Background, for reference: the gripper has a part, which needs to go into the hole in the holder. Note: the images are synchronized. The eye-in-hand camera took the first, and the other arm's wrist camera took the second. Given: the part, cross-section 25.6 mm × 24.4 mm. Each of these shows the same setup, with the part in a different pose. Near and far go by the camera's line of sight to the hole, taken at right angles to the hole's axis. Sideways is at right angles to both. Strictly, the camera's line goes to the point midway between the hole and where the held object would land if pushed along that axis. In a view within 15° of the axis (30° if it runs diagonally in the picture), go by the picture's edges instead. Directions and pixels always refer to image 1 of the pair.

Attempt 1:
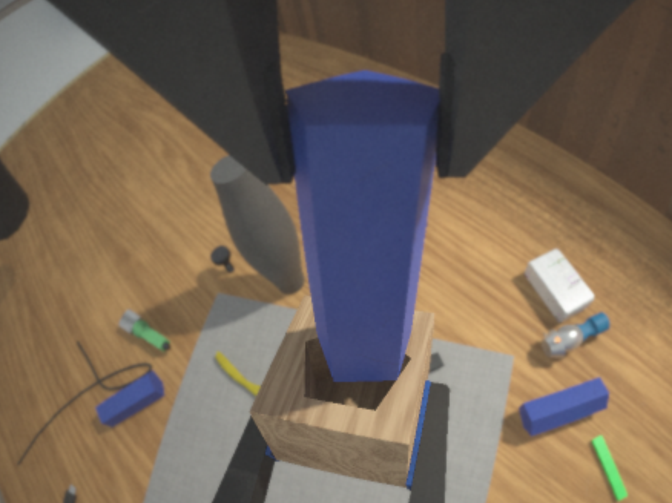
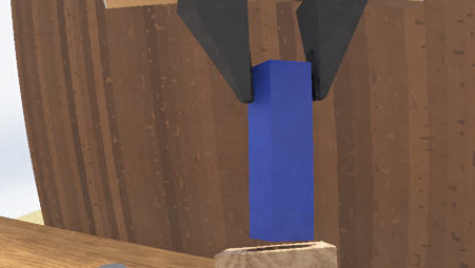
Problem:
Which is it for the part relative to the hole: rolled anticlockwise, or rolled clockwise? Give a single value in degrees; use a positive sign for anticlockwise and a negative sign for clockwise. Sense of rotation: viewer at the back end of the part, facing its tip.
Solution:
16
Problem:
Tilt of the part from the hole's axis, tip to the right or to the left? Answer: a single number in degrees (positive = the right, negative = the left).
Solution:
-2
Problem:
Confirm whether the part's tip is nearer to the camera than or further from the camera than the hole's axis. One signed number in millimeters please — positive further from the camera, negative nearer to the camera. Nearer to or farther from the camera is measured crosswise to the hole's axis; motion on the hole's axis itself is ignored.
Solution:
3.1
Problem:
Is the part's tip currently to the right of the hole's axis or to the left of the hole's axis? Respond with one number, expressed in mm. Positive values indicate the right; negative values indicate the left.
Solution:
3.8
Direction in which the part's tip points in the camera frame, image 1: [-0.06, 0.58, 0.81]

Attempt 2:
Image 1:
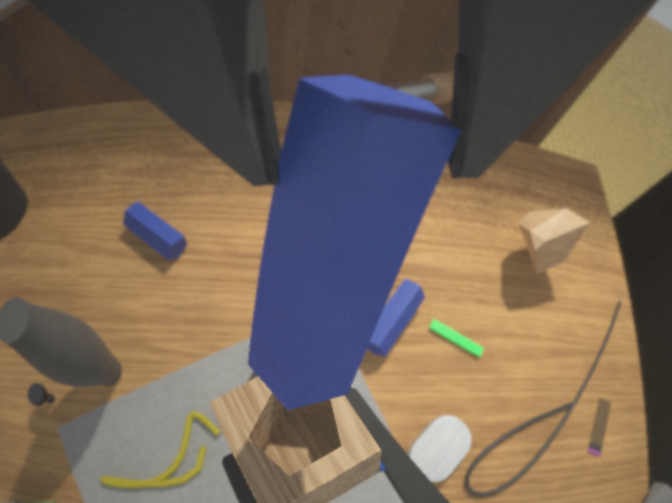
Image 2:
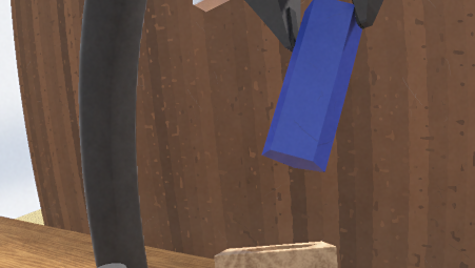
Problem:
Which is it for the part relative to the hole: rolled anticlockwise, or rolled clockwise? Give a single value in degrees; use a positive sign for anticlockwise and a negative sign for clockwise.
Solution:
-5
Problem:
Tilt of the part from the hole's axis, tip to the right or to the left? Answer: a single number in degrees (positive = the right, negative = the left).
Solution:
-21
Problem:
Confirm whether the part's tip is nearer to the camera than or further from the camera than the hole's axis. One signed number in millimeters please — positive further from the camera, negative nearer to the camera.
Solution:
1.5
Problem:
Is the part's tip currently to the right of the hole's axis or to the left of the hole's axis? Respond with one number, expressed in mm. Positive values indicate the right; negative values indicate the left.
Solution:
7.8
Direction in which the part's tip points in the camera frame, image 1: [-0.33, 0.68, 0.66]
